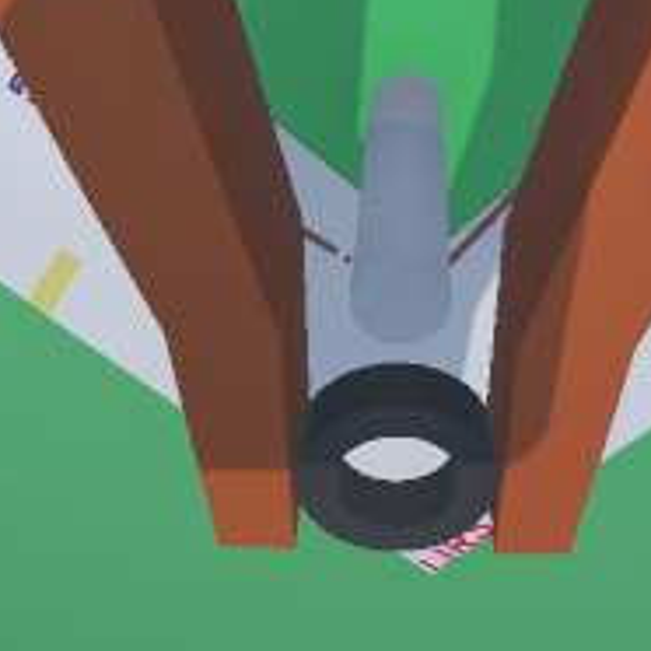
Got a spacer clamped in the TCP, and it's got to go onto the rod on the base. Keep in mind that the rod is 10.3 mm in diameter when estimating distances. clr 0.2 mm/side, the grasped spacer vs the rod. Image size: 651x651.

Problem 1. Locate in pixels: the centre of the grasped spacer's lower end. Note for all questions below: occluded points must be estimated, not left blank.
(396, 437)
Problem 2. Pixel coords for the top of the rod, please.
(400, 303)
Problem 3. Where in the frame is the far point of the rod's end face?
(399, 344)
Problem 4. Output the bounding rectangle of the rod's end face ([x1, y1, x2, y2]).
[349, 261, 450, 344]
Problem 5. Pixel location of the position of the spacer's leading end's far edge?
(394, 504)
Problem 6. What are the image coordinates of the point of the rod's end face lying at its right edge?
(451, 305)
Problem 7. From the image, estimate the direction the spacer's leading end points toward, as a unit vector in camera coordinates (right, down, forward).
[-0.02, -0.64, 0.77]
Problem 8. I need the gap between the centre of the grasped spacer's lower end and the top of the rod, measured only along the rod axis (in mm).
18
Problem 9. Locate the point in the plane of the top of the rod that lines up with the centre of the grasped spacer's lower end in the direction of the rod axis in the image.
(399, 318)
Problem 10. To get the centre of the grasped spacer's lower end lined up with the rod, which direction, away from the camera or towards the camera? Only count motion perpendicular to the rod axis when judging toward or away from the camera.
towards
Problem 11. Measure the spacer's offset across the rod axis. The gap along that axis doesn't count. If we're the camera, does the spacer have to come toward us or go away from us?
toward us
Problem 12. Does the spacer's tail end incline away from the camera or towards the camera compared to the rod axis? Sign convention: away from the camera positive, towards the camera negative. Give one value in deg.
0
